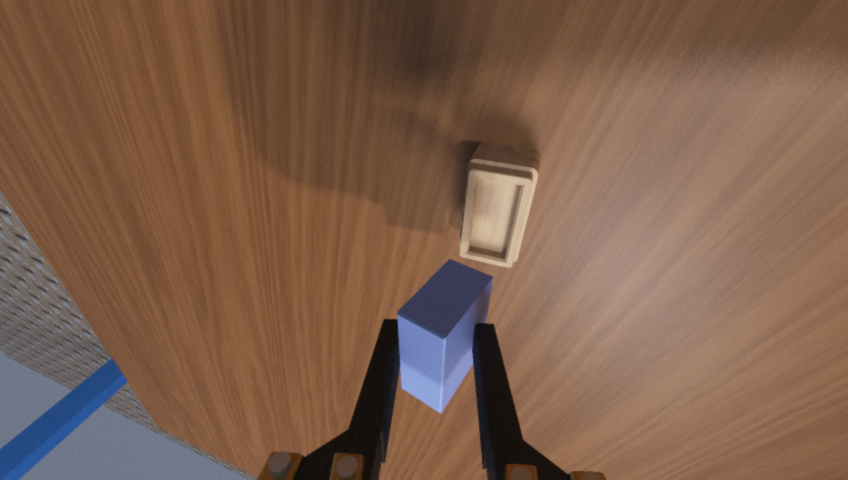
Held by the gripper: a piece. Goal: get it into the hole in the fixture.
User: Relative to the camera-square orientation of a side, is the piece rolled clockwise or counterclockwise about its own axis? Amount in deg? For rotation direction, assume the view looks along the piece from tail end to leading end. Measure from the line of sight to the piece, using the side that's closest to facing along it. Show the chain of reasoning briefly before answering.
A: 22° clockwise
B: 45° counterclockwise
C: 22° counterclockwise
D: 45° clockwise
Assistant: Across its leading end, its midline runs from [449, 297] to [486, 315]
Square to the camera, that would run from [450, 293] to [484, 320]
So it's rolled about 22° counterclockwise
=> C
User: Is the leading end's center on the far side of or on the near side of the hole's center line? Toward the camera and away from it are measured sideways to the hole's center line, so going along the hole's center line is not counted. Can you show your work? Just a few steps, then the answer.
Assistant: Leading end at [467, 306], hole at [491, 222]
Gap along the axis ≈ 47.5 mm
Pushed straight in, it lands at [487, 240]
Its miss has a component of 18.1 px to the far side
Scale that way ≈ 1.68 px/mm
Offset = 18.1 / 1.68 = 10.8 mm
=> far side
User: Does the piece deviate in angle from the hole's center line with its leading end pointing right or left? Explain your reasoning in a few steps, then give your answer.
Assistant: Leading end at [467, 306]
30 mm back along its center line: [425, 359]
If it were straight, that would be at [447, 369]
The difference has a component of 24.5 px left
At about 3.0 px/mm, that's 24.5 / 3.0 = 8.2 mm
Its tail end leans asin(8.2 / 30) = 16° that way, so its leading end points right
=> right
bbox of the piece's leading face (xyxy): [447, 259, 492, 348]
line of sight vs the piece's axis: 50°
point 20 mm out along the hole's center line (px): [484, 245]
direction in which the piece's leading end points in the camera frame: [0.56, -0.48, 0.68]
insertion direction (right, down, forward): [0.31, -0.56, 0.77]
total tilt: 16°
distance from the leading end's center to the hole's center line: 10.8 mm
